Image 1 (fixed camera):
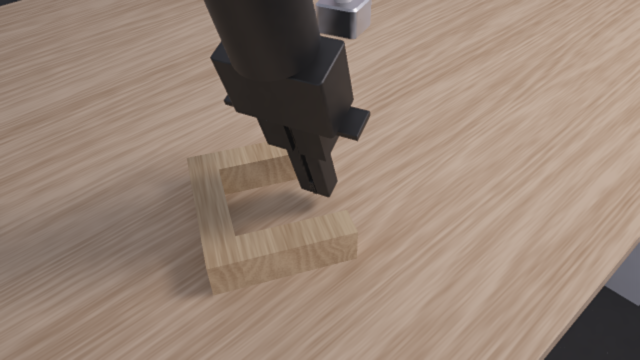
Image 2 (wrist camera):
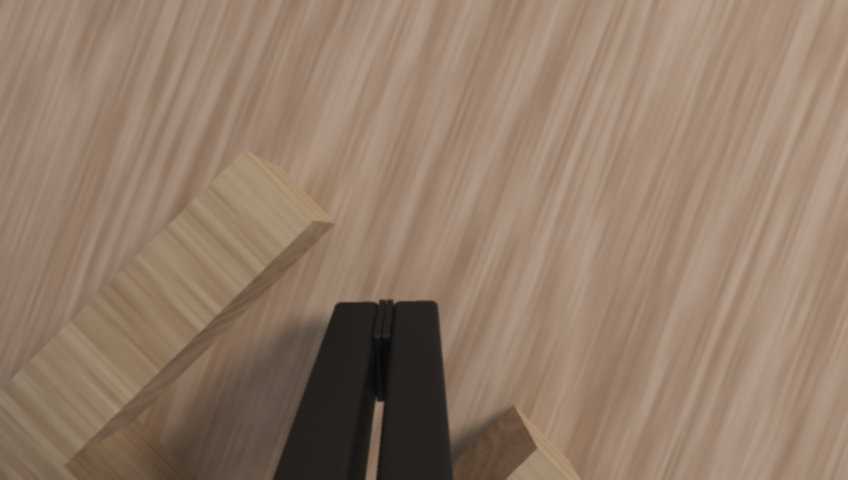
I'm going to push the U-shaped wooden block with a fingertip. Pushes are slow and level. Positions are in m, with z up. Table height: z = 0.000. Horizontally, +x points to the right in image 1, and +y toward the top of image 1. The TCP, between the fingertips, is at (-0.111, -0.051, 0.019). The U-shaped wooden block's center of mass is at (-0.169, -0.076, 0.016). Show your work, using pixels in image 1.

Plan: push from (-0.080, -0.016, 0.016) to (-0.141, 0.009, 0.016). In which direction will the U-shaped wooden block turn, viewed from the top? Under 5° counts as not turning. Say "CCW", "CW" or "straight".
Center of mass: (253, 208)
Path: (352, 162) to (290, 147)
Looking along the push, its line passes 0.090 m right of the center of mass.
Pushing on the right turns it counterclockwise.
Answer: CCW
